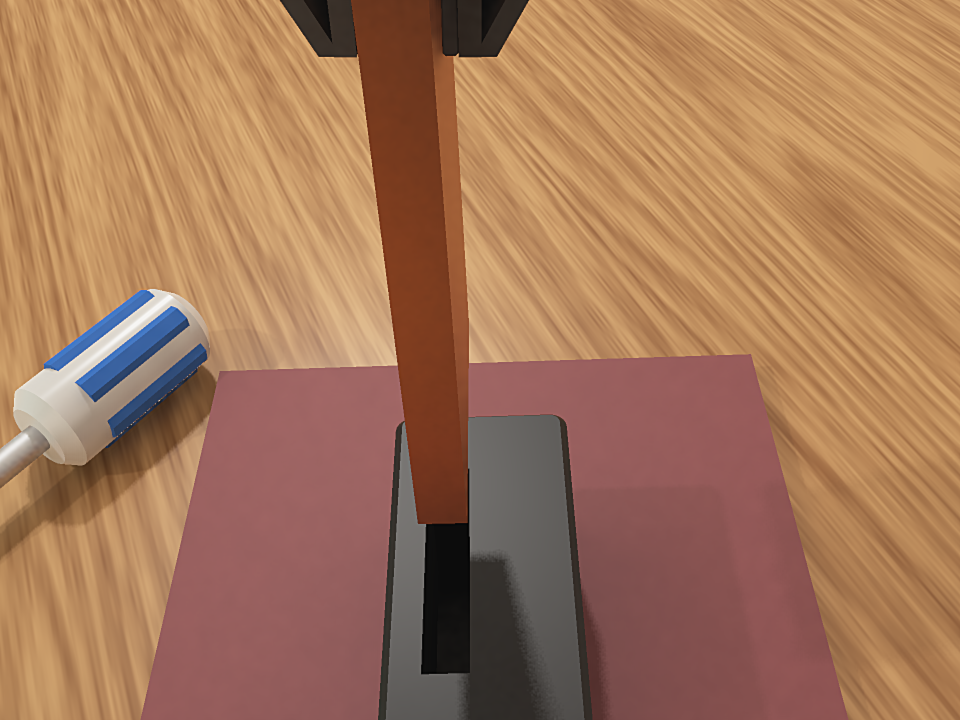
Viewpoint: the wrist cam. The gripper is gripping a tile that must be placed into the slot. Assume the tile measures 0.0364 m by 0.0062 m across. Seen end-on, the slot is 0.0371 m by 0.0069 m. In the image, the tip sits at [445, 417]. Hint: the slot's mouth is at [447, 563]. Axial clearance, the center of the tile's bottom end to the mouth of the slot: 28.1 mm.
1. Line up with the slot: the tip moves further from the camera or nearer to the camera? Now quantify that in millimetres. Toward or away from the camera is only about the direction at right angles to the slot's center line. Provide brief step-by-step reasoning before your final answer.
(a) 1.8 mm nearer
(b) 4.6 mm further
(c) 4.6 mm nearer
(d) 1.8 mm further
Tip at [445, 417], slot at [447, 563]
Gap along the axis ≈ 28.1 mm
Pushed straight in, it lands at [456, 537]
Its miss has a component of 24.5 px further from the camera
Scale that way ≈ 5.36 px/mm
Offset = 24.5 / 5.36 = 4.6 mm
=> c

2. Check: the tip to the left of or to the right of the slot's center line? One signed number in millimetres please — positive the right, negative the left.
1.8

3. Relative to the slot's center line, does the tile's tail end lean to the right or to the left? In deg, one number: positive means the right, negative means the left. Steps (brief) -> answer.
Tip at [445, 417]
50 mm back along its center line: [417, 97]
If it were straight, that would be at [417, 97]
The difference has a component of 0.0 px to the right
At about 9.53 px/mm, that's 0.0 / 9.53 = 0.0 mm
Its tail end leans asin(0.0 / 50) = 0° that way
=> 0

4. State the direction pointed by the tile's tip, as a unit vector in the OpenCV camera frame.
[0.04, 0.71, 0.71]
